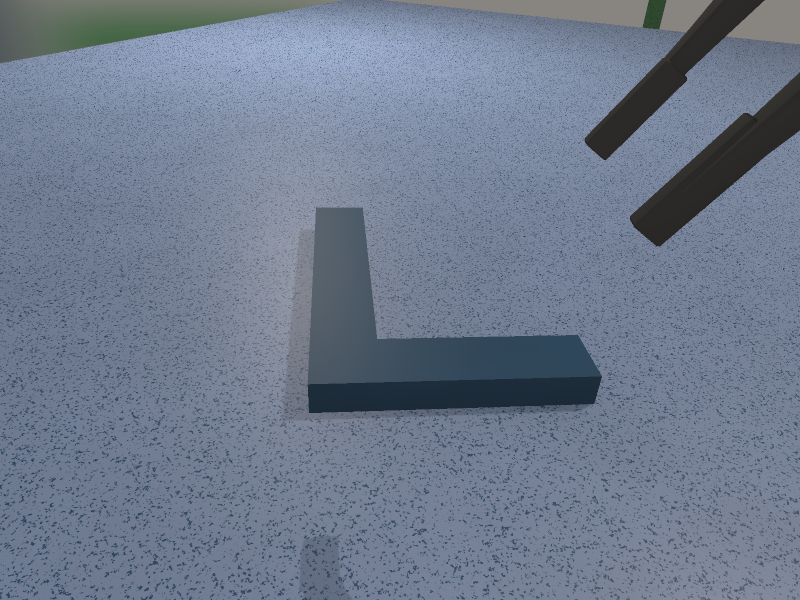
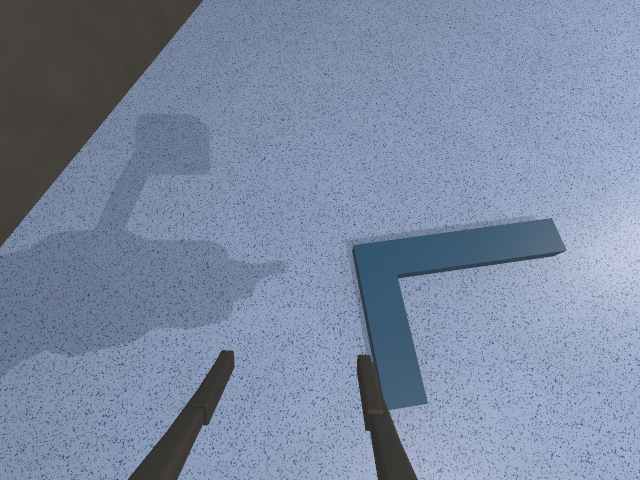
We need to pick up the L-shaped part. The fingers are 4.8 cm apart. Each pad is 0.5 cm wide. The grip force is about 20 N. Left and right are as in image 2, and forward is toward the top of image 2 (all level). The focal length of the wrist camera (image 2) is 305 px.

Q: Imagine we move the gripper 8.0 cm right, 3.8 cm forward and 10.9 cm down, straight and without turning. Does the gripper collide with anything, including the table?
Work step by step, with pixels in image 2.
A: Path of the gripper's tip: (295, 360) to (411, 306)
Height above the table: 11.6 cm to 0.6 cm
After 12.9 cm, a finger hits the L-shaped part at (368, 311).
Answer: Yes

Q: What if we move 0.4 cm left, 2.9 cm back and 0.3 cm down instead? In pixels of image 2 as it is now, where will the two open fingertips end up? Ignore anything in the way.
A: (218, 443) and (348, 448)

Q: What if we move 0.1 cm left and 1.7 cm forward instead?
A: (237, 314) and (353, 318)
